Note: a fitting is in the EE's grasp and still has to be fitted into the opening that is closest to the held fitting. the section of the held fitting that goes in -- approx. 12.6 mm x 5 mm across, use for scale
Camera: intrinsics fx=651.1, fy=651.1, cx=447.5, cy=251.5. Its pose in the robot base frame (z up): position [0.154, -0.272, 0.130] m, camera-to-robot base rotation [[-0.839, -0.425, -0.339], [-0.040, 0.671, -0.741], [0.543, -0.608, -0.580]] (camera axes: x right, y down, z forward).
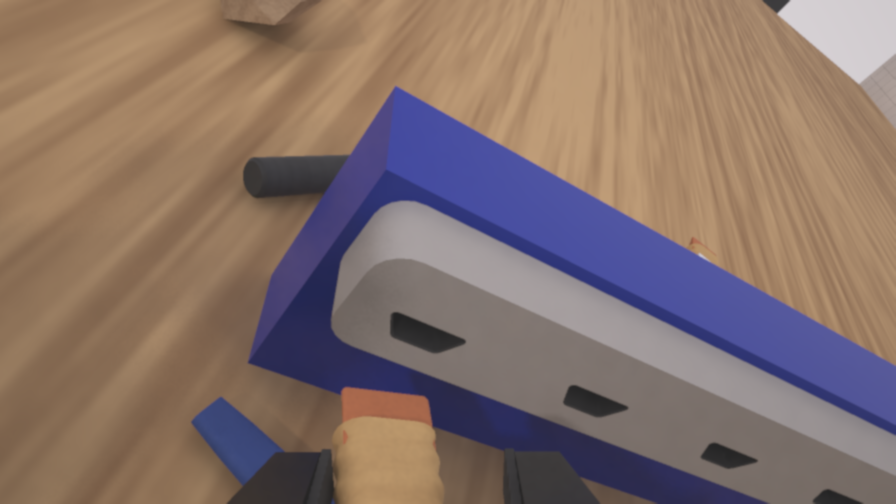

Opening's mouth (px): [422, 335]
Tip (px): [381, 402]
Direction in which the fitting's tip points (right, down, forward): [-0.15, -0.61, 0.77]
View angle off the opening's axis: 51°
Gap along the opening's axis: 13 mm
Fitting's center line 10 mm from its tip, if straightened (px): [375, 468]
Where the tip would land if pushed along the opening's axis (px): [387, 331]
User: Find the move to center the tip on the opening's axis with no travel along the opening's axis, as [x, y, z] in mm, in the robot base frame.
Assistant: [-5.1, -0.3, 2.1]
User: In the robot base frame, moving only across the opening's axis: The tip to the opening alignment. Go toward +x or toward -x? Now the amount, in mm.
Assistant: 5 mm -x
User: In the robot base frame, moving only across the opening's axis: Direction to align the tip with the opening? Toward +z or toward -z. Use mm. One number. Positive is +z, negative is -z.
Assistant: 2
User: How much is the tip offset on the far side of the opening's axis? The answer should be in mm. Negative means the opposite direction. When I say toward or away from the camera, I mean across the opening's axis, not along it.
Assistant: -1
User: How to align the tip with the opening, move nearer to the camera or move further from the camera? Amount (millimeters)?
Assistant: 1 mm further
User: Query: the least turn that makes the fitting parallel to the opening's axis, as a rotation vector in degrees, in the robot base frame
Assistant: [-9, 0, -4]
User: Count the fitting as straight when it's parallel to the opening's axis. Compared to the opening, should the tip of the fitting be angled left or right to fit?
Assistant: Right.
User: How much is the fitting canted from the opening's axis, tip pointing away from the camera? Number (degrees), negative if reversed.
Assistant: 6
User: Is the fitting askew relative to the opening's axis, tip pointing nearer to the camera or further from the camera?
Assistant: Further
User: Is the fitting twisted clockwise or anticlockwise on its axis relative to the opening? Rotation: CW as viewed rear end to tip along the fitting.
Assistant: Anticlockwise
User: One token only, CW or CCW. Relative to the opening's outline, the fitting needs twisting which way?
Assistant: CW
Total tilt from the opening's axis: 10°
